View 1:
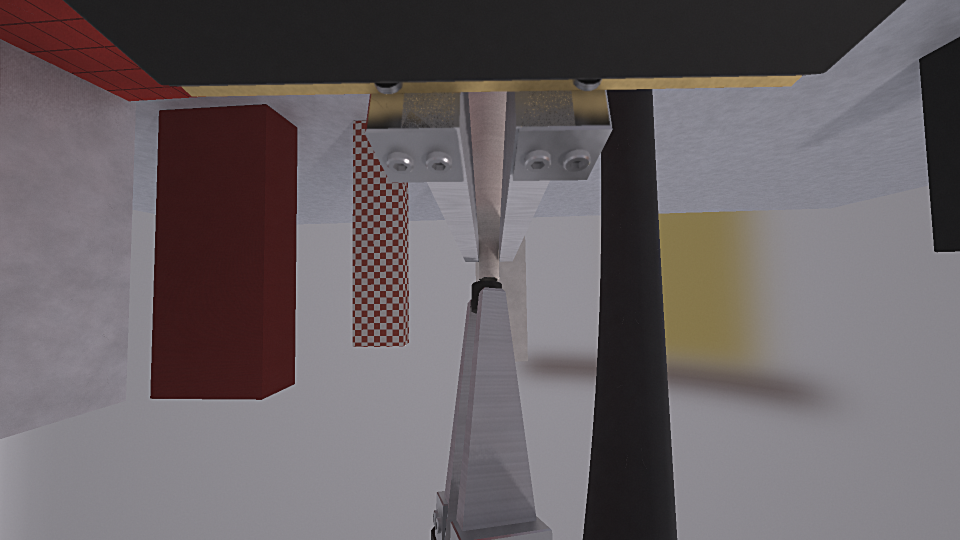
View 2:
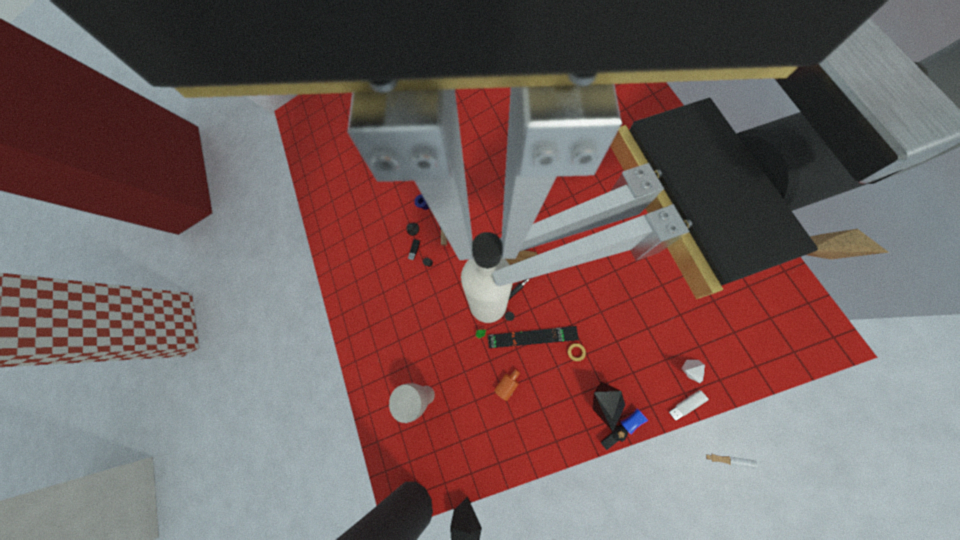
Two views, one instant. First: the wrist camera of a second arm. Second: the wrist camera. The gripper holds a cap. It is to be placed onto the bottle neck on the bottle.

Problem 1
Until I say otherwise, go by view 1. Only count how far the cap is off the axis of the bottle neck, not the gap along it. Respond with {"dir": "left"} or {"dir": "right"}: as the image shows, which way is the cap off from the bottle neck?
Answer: {"dir": "left"}

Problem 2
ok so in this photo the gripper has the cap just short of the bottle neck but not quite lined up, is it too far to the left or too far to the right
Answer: too far to the left

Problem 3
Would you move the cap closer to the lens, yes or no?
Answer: No

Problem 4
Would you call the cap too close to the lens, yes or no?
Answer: Yes
